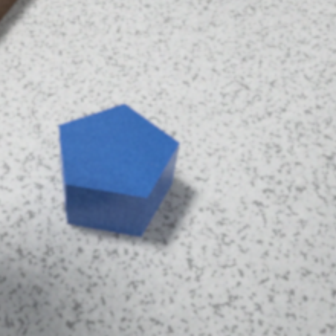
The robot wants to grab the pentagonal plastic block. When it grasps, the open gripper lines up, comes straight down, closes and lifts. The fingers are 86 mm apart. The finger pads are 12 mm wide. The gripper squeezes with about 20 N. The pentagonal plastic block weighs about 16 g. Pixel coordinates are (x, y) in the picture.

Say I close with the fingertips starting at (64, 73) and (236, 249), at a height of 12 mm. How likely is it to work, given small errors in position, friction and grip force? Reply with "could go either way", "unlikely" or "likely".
likely
